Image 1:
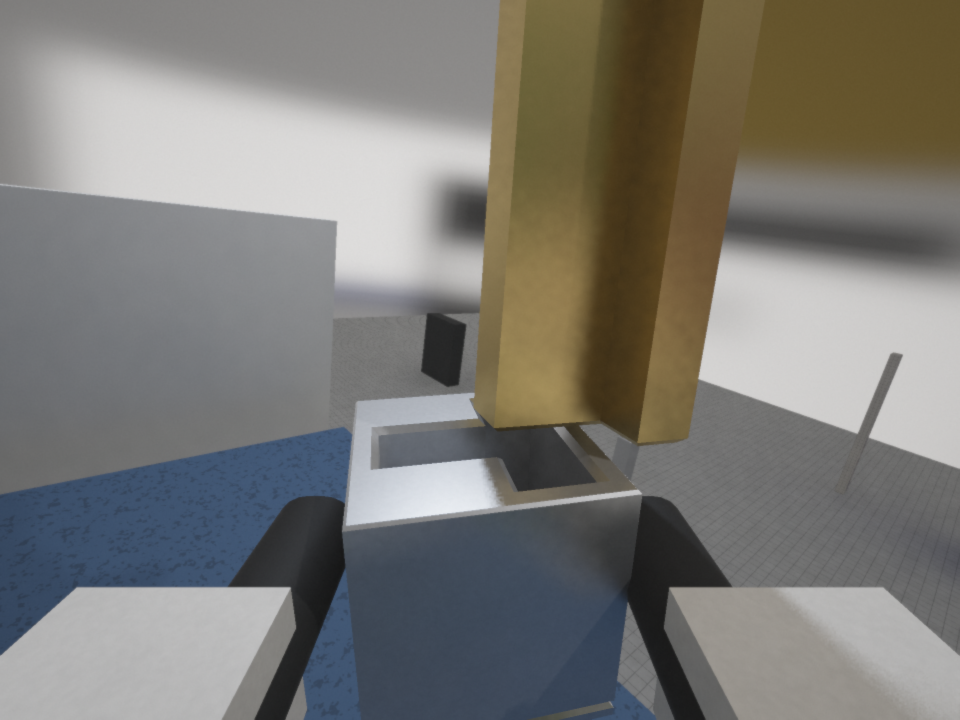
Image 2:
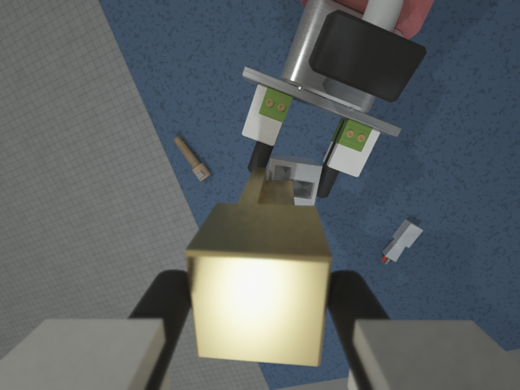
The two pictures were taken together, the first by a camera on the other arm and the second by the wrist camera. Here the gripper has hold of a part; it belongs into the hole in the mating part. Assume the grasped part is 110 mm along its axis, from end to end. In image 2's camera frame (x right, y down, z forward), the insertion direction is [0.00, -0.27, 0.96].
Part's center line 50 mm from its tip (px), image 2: x=268, y=217
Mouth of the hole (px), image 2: x=292, y=187

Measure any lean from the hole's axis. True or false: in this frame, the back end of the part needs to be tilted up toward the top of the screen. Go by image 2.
True

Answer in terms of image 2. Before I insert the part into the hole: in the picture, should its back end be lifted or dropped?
Lifted

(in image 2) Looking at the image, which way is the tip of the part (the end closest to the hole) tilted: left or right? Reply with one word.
right

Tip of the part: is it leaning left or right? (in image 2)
Right.

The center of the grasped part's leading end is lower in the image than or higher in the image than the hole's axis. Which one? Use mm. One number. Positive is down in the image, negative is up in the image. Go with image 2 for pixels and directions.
-1.9

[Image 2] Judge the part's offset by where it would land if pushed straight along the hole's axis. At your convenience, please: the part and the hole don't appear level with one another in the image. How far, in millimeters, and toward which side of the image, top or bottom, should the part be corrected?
Toward the bottom, 1.9 mm
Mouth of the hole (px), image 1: x=472, y=437

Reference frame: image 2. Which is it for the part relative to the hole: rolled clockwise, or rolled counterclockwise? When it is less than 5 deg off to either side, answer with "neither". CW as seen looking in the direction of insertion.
Counterclockwise

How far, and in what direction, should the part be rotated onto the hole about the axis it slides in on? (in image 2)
8 degrees clockwise
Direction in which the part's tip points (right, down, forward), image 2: [0.08, -0.33, 0.94]
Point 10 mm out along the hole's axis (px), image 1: x=472, y=373
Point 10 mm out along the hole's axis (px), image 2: x=294, y=191
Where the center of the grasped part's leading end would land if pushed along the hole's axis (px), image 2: x=272, y=185
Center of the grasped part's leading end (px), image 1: x=560, y=418
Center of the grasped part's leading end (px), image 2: x=272, y=185
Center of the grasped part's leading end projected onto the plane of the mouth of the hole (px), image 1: x=559, y=429
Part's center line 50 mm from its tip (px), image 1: x=600, y=45

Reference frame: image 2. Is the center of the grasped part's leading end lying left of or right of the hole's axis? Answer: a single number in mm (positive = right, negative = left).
-13.3

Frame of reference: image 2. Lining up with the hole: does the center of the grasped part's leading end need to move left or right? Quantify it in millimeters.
Right, 13.3 mm
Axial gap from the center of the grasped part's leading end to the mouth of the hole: 1.9 mm

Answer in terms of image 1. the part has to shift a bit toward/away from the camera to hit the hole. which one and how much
toward, 3.9 mm

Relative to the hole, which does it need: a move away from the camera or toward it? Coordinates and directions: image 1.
toward

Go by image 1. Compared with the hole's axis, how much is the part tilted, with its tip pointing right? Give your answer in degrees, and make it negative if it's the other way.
-3
